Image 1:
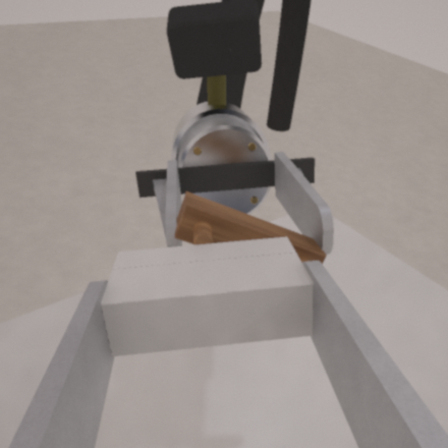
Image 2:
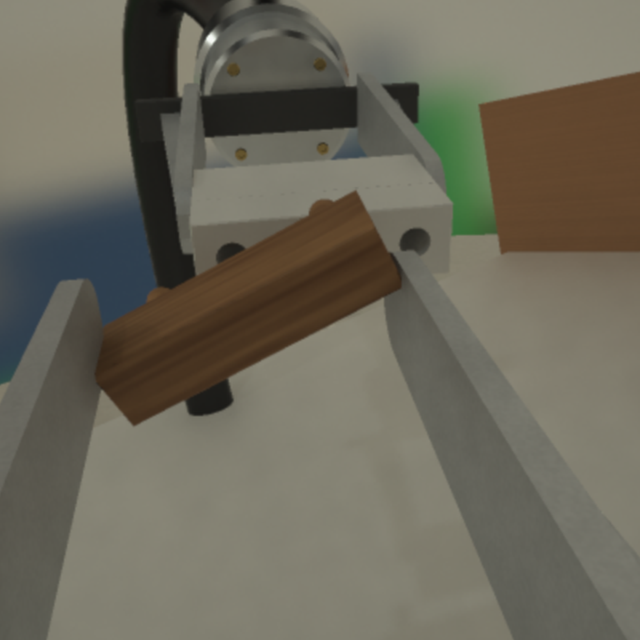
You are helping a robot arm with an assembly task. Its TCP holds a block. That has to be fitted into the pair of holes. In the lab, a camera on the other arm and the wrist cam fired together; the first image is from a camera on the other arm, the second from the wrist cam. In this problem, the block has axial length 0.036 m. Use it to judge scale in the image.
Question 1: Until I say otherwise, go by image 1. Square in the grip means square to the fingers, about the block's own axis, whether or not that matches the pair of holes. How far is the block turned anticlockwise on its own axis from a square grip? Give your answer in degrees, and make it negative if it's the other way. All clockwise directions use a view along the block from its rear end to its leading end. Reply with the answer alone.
25
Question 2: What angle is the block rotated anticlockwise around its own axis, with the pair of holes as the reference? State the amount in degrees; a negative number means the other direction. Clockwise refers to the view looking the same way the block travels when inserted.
25
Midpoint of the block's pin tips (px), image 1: (257, 261)
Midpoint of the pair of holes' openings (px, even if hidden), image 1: (206, 266)
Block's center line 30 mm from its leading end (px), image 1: (248, 235)
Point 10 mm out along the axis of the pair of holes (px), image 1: (205, 256)
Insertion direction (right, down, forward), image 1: [0.11, 0.46, -0.88]
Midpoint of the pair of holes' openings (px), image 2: (324, 250)
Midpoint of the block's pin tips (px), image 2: (241, 257)
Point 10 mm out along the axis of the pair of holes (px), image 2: (330, 267)
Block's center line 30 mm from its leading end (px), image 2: (246, 317)
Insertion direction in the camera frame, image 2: [-0.12, -0.48, 0.87]
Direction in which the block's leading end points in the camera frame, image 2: [-0.12, -0.48, 0.87]
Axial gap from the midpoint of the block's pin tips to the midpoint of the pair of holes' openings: 0.2 mm
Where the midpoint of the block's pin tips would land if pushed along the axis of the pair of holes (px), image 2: (241, 256)
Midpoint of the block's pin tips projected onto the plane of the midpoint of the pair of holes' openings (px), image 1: (258, 261)
